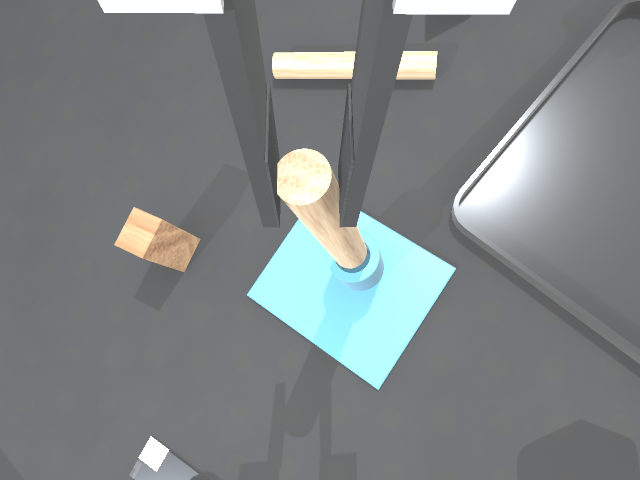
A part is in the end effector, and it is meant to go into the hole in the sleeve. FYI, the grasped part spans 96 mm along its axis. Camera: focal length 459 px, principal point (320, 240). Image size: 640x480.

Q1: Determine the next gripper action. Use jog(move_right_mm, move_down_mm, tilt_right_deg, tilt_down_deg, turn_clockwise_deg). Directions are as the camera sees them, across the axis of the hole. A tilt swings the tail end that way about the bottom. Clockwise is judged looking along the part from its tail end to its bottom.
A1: jog(0.0, -0.1, 0, 0, 0)
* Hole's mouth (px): (352, 255)
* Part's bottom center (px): (350, 251)
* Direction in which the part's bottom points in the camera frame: [0.19, 0.22, 0.96]
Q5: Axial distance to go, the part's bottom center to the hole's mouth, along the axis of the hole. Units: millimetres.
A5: Unclear when looking along the axis: roughly 0 to 18 mm. A look from the side would help.
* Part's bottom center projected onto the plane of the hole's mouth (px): (352, 255)
